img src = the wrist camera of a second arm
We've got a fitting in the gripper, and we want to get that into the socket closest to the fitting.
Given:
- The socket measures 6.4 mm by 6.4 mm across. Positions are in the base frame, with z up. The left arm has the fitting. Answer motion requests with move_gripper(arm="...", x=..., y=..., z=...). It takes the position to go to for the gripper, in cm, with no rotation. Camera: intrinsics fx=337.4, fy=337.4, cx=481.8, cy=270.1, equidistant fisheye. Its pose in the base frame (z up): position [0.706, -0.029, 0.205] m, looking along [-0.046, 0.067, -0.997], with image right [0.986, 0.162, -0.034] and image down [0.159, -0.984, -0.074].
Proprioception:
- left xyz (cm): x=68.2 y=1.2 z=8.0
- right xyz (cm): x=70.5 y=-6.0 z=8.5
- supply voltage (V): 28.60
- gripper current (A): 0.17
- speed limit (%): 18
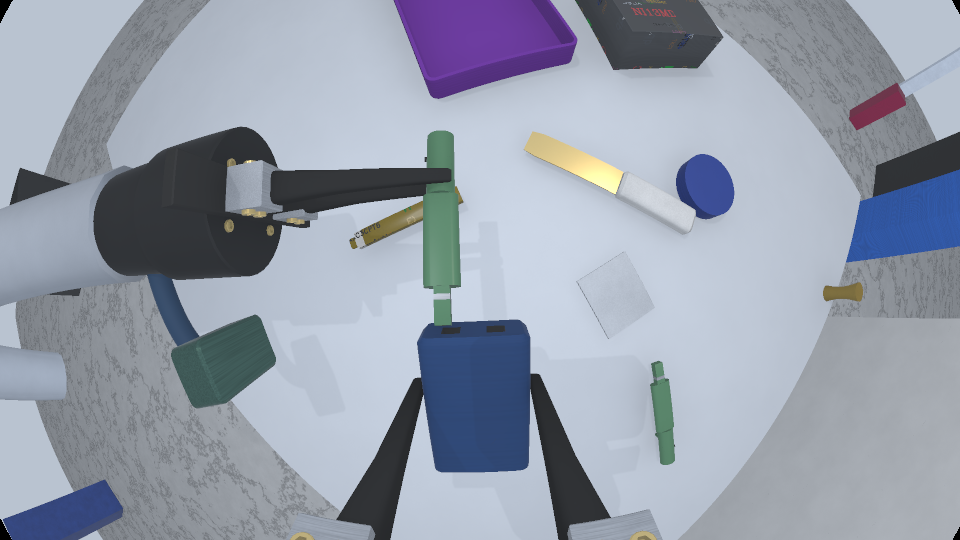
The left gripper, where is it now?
x=68.2 y=1.2 z=8.0
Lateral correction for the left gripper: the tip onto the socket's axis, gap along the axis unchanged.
move_gripper(arm="left", x=68.4, y=1.2, z=8.0)
